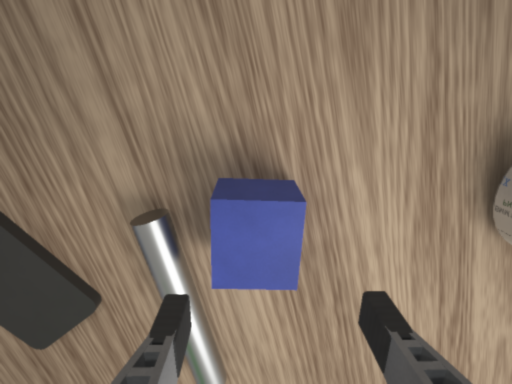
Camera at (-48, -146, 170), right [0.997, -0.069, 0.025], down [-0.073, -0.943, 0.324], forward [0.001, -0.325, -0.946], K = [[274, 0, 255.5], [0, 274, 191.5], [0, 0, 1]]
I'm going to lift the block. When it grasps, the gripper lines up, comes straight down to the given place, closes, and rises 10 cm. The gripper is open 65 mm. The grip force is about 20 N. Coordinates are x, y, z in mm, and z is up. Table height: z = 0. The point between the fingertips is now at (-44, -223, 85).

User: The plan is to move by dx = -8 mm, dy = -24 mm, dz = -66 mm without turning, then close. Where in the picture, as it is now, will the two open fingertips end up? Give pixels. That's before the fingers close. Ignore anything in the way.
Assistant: (205, 265) and (306, 264)

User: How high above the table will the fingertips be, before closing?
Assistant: 18 mm

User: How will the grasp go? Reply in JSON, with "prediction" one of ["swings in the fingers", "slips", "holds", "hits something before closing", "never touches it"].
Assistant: {"prediction": "holds"}

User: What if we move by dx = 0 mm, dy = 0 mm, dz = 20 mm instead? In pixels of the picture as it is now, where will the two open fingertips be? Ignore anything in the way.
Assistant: (178, 357) and (384, 353)

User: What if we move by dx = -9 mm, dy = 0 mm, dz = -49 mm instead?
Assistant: (192, 246) and (309, 245)

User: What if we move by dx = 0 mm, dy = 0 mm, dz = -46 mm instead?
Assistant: (207, 248) and (327, 247)

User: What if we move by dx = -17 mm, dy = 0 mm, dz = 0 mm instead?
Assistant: (147, 313) and (317, 311)

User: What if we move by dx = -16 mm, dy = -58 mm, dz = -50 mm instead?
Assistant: (194, 328) and (298, 326)

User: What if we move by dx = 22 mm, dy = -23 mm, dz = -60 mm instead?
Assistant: (251, 266) and (356, 265)

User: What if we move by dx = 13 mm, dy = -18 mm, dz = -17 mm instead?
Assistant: (231, 313) and (371, 311)
